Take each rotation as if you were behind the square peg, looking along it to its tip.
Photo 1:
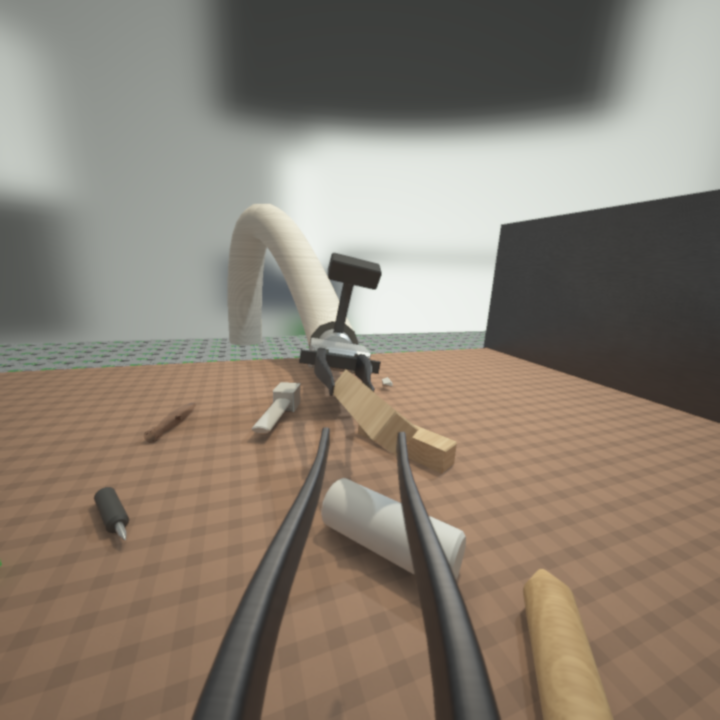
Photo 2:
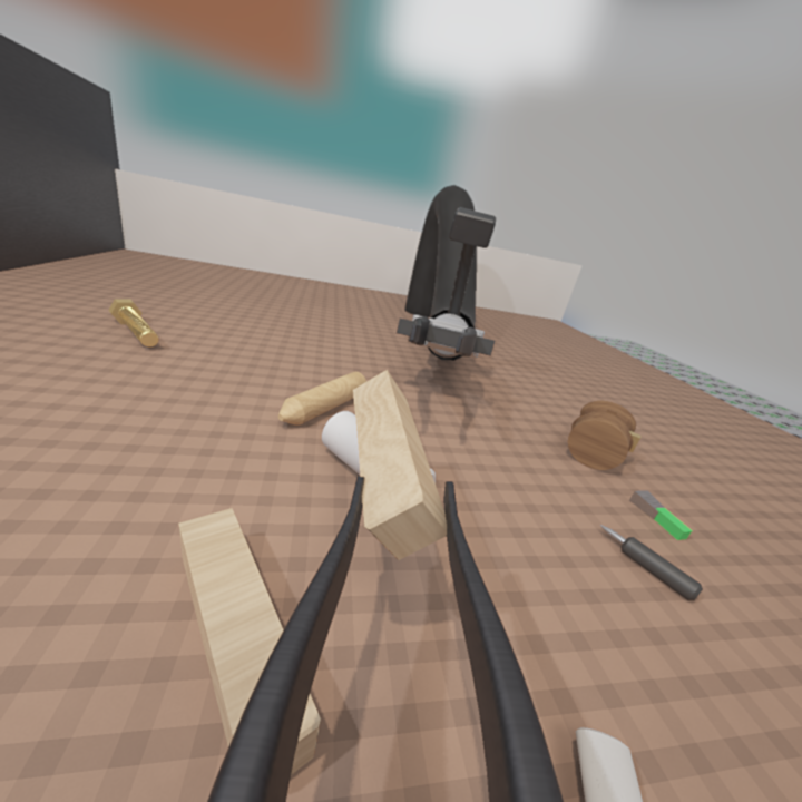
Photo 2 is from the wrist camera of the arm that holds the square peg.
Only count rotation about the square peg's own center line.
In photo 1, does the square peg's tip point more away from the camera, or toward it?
toward
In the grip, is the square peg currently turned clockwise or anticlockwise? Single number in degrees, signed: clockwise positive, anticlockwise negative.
-32
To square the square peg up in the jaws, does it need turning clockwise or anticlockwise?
clockwise
